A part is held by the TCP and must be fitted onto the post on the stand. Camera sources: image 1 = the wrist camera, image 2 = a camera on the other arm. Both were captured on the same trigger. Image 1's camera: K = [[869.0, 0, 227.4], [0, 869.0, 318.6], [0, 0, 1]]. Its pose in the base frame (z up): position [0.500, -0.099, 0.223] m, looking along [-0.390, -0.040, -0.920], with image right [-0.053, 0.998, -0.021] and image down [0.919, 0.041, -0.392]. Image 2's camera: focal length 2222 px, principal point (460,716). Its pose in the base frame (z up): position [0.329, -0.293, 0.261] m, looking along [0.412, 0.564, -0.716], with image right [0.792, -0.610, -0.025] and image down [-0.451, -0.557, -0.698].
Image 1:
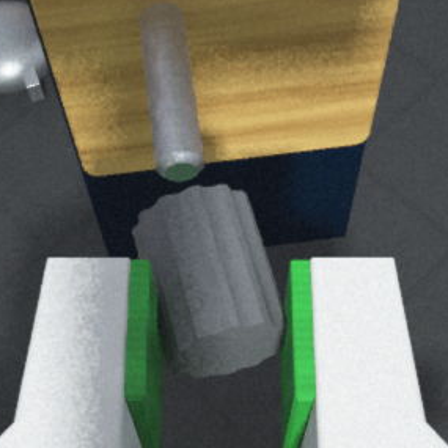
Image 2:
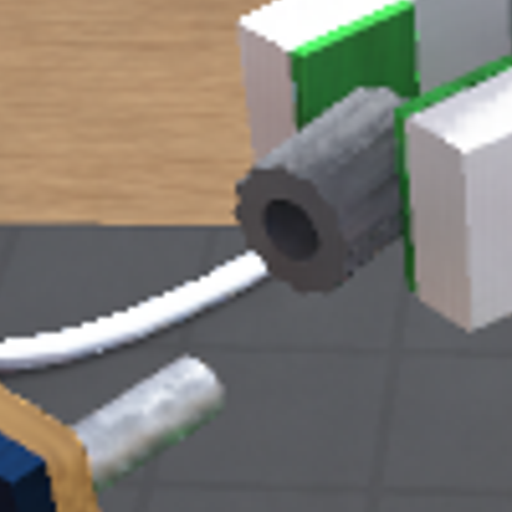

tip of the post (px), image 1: (181,172)
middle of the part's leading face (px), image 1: (192,219)
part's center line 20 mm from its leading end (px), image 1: (230,351)
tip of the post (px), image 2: (207,382)
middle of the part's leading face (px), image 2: (290,230)
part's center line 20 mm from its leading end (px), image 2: (393,151)
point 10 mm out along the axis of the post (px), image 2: (270,341)
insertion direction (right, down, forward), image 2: [-0.67, 0.54, -0.51]
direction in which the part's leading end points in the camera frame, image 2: [-0.56, 0.60, -0.57]
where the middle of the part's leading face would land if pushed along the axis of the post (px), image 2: (191,291)
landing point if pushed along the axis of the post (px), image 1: (179,125)
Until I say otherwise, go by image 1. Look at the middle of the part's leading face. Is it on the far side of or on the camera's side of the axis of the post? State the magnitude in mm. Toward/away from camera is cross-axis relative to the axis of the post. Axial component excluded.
camera's side, 11.9 mm
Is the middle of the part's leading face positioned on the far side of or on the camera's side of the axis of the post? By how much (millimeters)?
camera's side, 11.9 mm
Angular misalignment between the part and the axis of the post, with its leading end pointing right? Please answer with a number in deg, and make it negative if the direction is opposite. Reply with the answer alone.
-8
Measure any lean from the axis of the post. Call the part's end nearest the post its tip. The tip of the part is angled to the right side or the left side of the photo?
It is angled to the left side.
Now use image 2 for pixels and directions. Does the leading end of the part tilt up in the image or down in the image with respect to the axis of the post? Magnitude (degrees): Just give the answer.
down, 5 degrees
